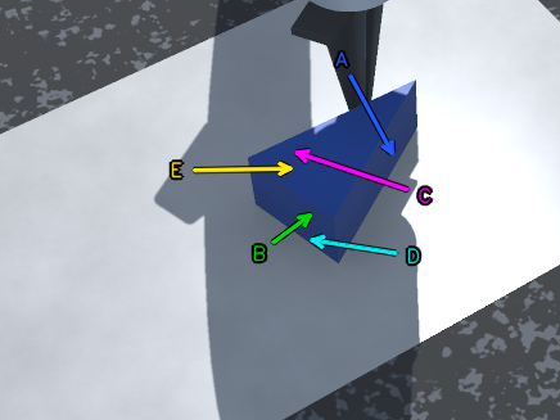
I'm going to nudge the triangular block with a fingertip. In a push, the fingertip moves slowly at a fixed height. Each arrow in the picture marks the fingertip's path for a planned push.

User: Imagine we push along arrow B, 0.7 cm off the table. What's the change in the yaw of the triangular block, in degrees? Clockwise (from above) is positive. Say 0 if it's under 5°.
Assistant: 0
